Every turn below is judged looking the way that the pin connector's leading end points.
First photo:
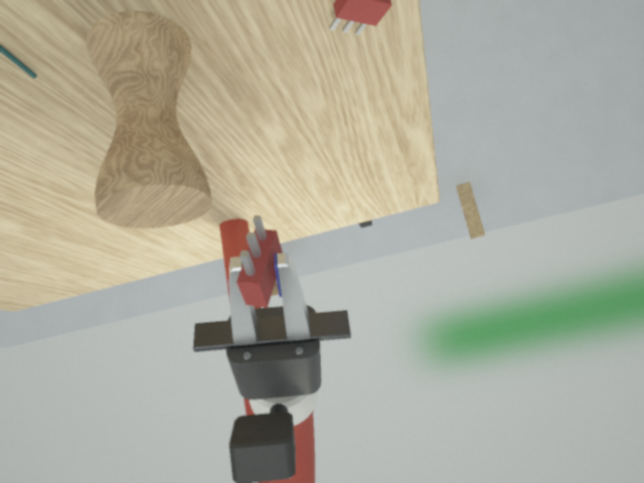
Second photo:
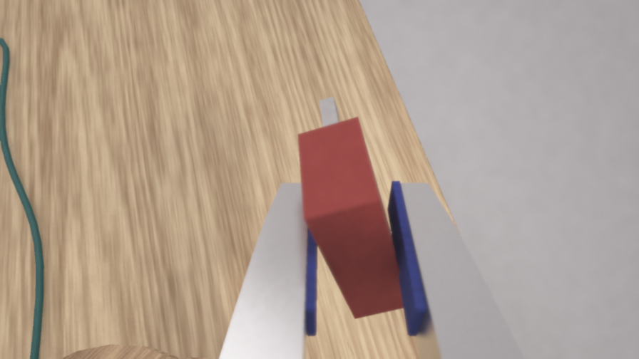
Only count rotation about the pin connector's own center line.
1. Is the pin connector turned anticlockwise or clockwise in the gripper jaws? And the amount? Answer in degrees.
Anticlockwise, 17 deg
